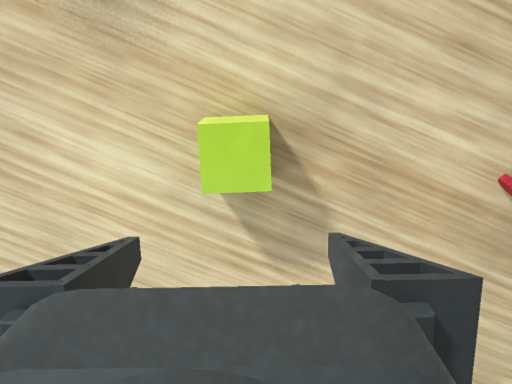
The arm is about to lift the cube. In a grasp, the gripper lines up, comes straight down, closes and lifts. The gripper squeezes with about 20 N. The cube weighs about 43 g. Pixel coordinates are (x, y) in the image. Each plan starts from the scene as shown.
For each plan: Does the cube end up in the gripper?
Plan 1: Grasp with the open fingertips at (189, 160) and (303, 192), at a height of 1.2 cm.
Yes.
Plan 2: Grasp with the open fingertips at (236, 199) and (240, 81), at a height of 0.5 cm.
Yes.
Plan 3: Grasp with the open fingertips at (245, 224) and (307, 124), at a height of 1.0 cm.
No.
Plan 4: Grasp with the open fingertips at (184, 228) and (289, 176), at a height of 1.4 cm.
No.
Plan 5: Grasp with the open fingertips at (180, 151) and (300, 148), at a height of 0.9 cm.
Yes.
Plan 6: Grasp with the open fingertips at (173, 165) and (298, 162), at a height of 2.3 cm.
Yes.
